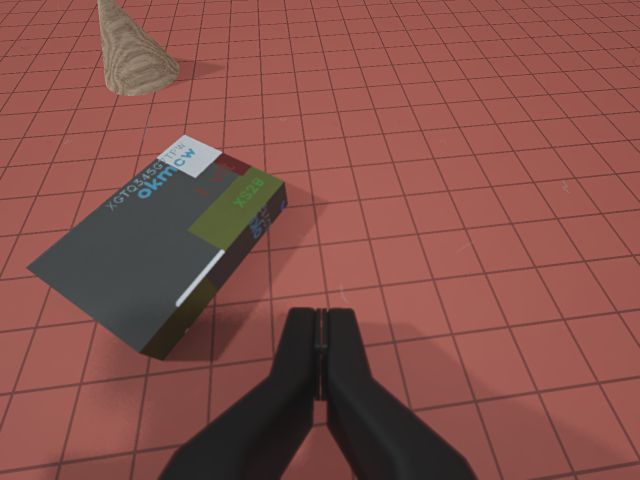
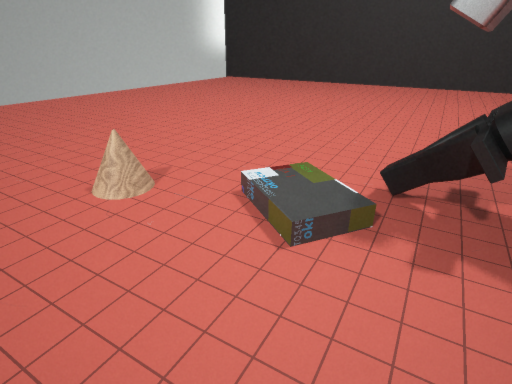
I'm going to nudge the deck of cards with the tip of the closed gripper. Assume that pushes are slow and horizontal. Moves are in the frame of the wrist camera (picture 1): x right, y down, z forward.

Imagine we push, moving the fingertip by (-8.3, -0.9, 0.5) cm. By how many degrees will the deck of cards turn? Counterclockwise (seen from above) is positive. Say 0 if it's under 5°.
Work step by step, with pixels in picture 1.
The push goes from (321, 333) to (89, 303).
In picture 1, it goes mostly left.
The center of mass is at (175, 231). Projected to the push's height, it's at (171, 227).
The push's line passes below the center of mass.
Pushing left, below the center of mass, turns it clockwise.
Answer: -39

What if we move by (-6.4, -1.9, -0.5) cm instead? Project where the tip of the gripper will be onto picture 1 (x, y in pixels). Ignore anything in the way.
(124, 280)

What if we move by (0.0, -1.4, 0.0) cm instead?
(321, 292)
